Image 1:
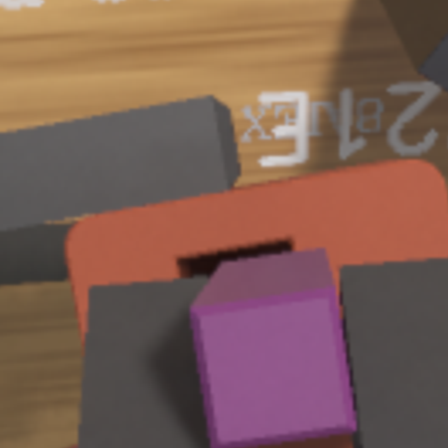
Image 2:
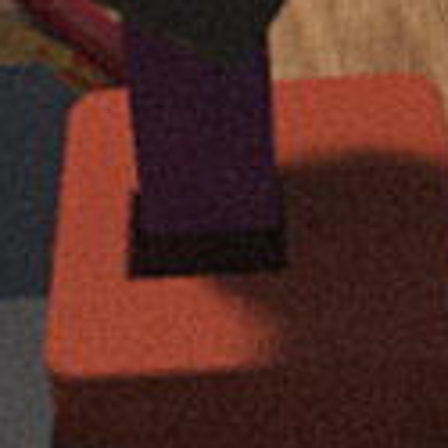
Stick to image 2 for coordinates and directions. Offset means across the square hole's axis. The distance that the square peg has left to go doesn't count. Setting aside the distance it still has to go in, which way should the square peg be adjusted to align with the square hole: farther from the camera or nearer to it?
Nearer
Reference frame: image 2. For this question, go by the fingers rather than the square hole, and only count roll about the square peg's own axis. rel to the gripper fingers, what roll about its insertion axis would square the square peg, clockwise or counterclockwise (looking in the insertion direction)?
clockwise
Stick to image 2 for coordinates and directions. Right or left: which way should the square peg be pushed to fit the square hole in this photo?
It should be pushed to the left.
